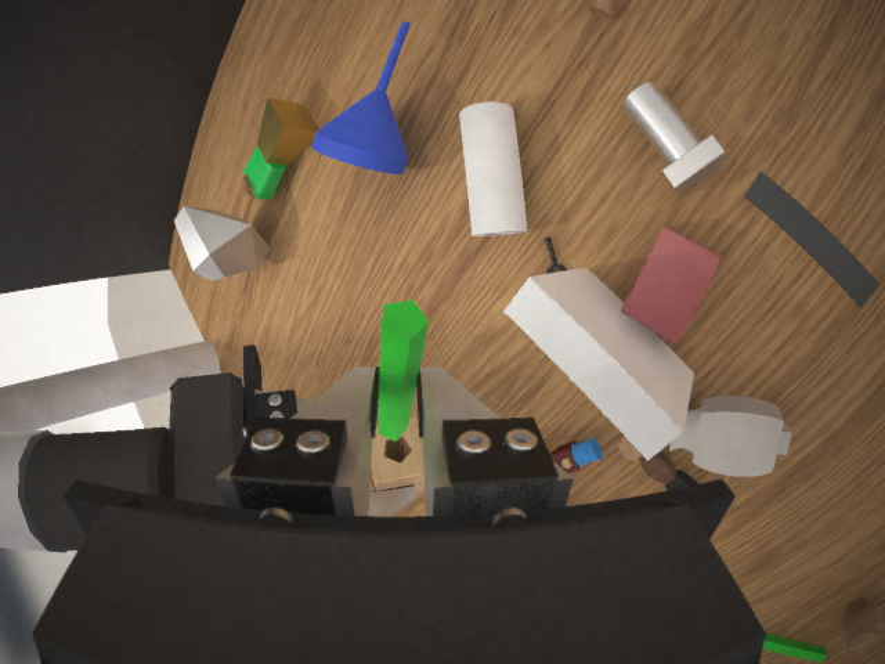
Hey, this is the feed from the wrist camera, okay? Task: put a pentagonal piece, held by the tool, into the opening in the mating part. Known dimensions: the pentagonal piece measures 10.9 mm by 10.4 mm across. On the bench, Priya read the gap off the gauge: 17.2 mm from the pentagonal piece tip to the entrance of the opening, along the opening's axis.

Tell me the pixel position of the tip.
(391, 426)
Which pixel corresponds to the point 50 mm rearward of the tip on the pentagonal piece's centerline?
(399, 356)
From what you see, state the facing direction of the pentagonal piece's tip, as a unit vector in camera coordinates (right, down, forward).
[-0.12, 0.57, 0.81]
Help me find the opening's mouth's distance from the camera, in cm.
16.8 cm
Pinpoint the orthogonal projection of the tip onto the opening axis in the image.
(396, 432)
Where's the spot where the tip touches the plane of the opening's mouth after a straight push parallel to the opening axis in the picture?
(393, 443)
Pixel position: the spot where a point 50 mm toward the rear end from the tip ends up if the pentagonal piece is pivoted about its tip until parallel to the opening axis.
(385, 349)
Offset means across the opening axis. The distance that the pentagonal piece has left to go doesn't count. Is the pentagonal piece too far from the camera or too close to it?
Too far from the camera, by 2.5 mm.
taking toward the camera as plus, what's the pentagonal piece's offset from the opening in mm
-2.5 mm
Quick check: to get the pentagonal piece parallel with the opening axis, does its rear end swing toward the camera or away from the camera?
Away
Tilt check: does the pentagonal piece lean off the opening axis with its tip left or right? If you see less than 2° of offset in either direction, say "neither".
Left
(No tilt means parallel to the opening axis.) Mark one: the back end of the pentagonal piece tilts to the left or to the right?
right
